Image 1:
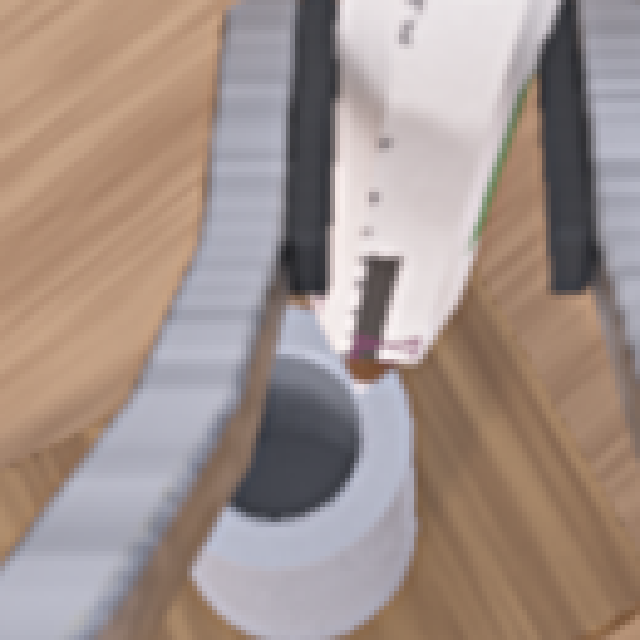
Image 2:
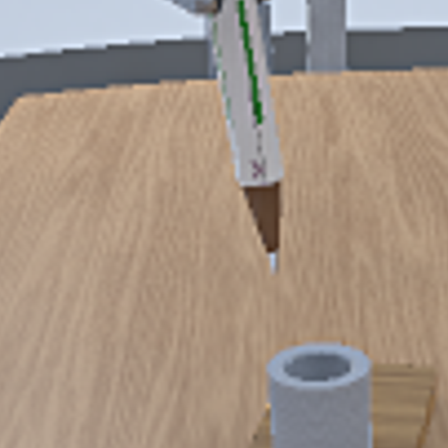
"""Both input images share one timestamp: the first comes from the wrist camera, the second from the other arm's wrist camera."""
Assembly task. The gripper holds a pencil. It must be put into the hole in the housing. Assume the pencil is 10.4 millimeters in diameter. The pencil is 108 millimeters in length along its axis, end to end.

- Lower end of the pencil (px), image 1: (361, 384)
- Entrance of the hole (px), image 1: (277, 433)
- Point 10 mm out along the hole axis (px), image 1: (269, 399)
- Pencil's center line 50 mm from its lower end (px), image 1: (415, 147)
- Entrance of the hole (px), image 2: (318, 365)
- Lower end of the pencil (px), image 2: (276, 272)
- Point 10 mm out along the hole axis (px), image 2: (316, 326)
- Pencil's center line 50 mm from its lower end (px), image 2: (239, 55)
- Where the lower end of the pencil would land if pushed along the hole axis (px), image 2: (282, 374)
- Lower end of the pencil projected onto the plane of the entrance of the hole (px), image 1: (371, 473)
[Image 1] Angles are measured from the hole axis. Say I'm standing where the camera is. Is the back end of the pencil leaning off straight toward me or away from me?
Toward
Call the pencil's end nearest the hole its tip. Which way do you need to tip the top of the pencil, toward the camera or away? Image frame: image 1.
away
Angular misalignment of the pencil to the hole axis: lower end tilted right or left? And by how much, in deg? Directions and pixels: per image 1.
Left, 5°
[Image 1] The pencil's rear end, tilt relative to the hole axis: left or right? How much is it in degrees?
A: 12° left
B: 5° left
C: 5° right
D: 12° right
C
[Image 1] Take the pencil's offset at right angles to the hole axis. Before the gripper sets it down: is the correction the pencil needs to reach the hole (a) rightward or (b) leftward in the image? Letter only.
b
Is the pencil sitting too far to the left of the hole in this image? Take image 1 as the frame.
No
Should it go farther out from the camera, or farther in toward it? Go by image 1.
Farther out from the camera, 5.2 mm.
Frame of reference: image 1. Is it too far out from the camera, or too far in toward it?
Too far in toward the camera, 5.2 mm.
